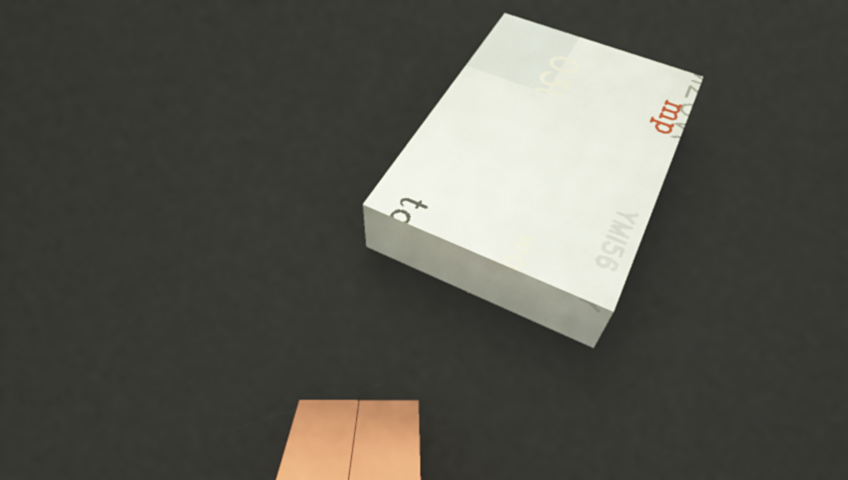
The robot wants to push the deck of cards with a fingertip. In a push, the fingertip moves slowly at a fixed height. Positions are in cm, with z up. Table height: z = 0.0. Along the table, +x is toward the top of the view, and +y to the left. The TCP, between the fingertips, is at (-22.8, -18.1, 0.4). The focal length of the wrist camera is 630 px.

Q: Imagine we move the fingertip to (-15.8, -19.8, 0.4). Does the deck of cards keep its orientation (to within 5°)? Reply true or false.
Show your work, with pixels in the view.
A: The push goes from (359, 417) to (434, 178).
In the view, it goes mostly up.
The center of mass is at (543, 157). Projected to the push's height, it's at (540, 168).
The push's line passes left of the center of mass.
Pushing up, left of the center of mass, turns it clockwise.
Answer: false
